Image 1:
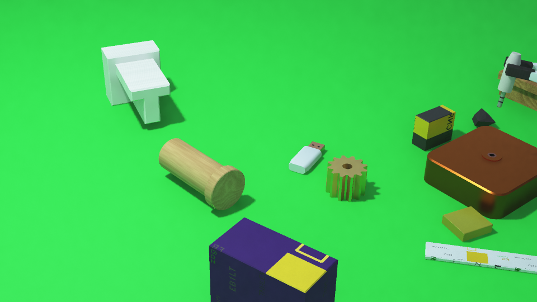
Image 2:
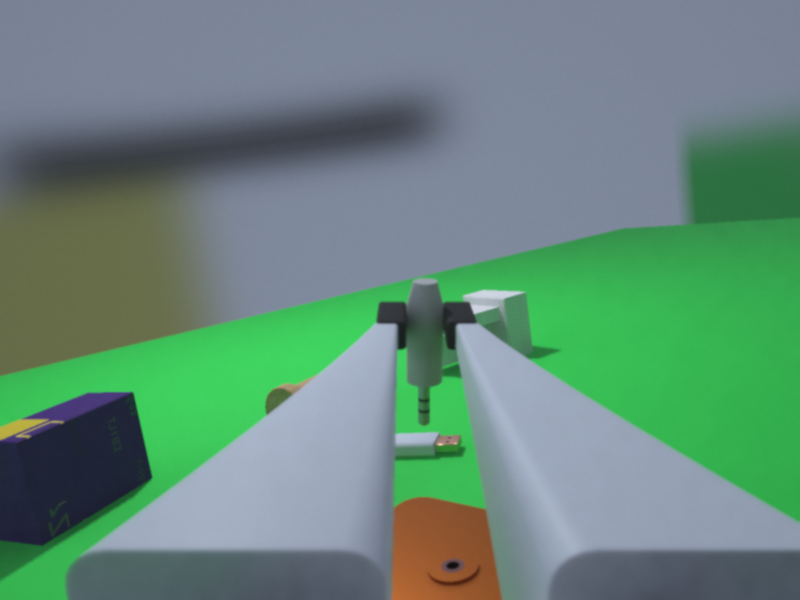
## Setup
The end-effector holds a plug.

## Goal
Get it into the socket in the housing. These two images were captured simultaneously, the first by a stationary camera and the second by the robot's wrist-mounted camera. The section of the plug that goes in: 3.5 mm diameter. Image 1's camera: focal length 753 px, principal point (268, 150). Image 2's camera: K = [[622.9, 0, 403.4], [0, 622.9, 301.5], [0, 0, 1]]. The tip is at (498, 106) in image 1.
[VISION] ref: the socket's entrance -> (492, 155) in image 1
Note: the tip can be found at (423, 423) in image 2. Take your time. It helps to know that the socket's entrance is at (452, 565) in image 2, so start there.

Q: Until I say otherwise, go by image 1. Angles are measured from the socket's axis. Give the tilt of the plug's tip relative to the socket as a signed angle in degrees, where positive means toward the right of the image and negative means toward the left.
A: -6°

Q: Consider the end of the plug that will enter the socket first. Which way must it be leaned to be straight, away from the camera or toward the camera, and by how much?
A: Away from the camera, 9°

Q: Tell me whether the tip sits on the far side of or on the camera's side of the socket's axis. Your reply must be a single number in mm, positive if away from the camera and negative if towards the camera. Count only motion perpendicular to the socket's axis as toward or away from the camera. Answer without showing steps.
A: -3

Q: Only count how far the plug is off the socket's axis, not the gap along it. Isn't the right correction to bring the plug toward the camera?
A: No

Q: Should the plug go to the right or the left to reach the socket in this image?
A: The right

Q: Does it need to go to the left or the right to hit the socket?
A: right
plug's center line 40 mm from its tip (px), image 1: (515, 57)
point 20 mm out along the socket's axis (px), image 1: (496, 133)
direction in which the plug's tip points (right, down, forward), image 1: [-0.17, 0.89, 0.43]
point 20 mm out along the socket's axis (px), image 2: (444, 504)
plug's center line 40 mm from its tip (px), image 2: (425, 293)
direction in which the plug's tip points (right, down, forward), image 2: [0.00, 0.96, 0.28]
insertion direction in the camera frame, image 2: [0.14, 0.98, 0.16]
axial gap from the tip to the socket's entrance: 45 mm
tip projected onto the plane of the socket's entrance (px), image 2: (444, 562)
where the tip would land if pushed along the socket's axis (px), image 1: (488, 156)
